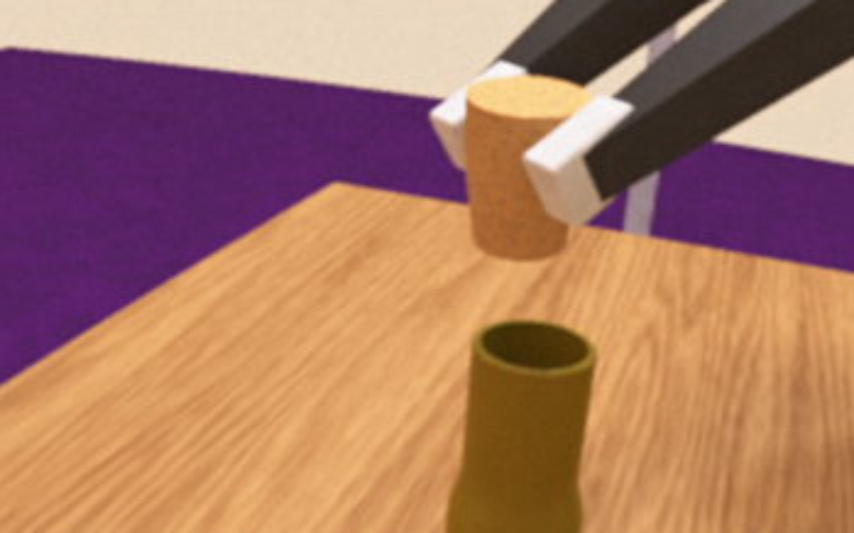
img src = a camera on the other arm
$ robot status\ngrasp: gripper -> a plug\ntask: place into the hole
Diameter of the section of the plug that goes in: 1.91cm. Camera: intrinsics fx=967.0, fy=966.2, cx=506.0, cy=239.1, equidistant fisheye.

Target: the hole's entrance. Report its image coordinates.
[534, 344]
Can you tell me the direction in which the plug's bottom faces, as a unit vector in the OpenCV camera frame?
[-0.06, 0.89, 0.46]
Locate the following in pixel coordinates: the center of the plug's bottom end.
[519, 239]
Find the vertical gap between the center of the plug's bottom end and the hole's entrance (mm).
22
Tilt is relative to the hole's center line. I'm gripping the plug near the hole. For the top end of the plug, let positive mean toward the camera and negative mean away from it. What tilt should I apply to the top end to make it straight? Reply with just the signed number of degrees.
-8
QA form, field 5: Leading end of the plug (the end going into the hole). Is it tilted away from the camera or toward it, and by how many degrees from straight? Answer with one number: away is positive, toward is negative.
8°
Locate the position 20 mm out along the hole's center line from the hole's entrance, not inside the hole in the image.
[546, 241]
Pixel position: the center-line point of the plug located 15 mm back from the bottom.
[524, 157]
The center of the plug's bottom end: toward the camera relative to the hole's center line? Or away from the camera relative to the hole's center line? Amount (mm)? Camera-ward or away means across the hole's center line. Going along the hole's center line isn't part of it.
6 mm toward
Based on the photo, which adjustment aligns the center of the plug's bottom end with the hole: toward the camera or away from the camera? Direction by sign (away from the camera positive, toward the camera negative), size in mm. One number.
6
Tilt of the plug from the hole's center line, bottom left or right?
right
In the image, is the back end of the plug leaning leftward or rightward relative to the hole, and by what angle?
Leftward, 2°
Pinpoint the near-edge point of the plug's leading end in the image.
[516, 261]
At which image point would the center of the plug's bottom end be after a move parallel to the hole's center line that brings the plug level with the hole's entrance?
[507, 355]
